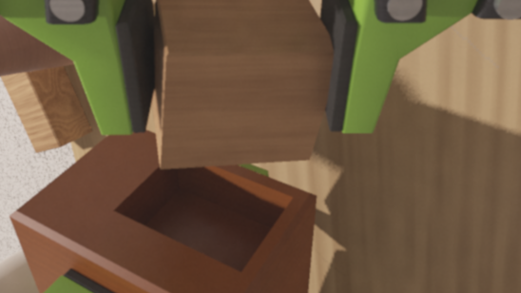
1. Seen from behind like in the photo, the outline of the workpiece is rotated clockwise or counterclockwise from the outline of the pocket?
counterclockwise

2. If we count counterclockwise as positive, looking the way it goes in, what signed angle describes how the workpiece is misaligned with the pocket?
42°

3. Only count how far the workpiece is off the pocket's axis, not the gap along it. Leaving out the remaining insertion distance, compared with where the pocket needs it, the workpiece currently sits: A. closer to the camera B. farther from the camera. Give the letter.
B

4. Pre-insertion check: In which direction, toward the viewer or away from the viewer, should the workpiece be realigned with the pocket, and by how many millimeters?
Toward the viewer, 7 mm

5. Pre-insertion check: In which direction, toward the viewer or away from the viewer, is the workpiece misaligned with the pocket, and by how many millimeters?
Away from the viewer, 7 mm

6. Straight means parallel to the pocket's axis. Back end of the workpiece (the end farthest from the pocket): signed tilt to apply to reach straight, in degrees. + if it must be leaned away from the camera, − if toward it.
5°

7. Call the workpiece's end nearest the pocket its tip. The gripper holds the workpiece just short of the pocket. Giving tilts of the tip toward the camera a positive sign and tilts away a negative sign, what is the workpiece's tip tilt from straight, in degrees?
-5°

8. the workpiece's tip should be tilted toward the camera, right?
yes

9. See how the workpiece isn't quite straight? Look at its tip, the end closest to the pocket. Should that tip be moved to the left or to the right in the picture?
Right

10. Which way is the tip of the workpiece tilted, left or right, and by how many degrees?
Left, 8 degrees

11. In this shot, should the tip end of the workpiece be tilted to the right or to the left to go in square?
It should be tilted to the right.

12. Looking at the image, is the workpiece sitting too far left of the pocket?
No

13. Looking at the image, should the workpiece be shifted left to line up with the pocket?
Yes

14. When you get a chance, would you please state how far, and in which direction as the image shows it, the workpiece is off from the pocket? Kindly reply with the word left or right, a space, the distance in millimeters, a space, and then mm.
right 6 mm

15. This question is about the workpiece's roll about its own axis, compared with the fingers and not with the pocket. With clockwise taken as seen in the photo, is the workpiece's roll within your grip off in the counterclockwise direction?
Yes

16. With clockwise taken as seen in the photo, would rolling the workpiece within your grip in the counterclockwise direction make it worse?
Yes
